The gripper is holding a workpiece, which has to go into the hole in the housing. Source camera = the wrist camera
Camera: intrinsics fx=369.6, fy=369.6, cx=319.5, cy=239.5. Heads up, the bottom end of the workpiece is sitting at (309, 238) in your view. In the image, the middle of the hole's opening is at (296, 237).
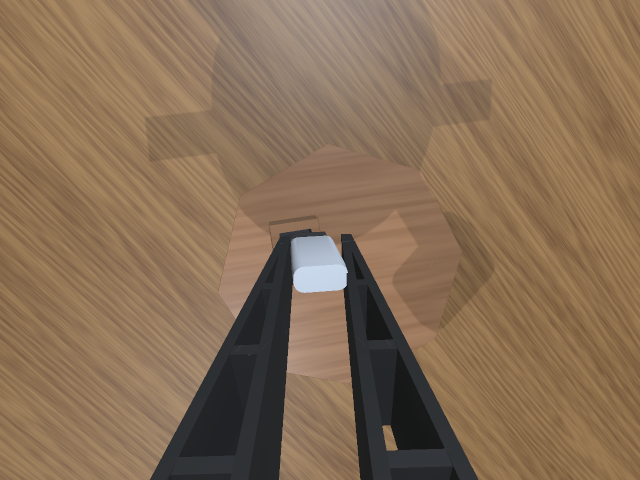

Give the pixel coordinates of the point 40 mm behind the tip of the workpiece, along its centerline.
(319, 274)

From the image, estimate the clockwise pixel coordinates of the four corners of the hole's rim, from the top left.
(279, 233), (311, 228), (313, 241), (280, 246)

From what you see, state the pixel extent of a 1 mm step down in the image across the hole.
2.6

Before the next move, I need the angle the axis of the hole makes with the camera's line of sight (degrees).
9°

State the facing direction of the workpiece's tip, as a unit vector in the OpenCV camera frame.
[-0.10, -0.25, 0.96]

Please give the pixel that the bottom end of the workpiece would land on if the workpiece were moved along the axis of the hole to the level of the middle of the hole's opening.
(308, 237)

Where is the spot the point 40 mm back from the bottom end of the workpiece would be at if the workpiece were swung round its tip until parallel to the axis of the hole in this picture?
(324, 260)

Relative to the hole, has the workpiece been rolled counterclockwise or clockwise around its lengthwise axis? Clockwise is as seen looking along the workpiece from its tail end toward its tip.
clockwise

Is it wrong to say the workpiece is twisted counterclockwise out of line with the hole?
Yes

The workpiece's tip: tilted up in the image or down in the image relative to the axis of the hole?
up

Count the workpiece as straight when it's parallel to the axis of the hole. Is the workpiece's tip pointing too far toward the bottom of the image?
No

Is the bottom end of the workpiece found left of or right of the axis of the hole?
right

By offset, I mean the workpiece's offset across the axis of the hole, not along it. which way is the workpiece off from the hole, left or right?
right

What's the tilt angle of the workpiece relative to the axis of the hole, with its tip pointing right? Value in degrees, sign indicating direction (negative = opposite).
+2

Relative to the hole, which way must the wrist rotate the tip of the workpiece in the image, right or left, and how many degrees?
Left, 2 degrees
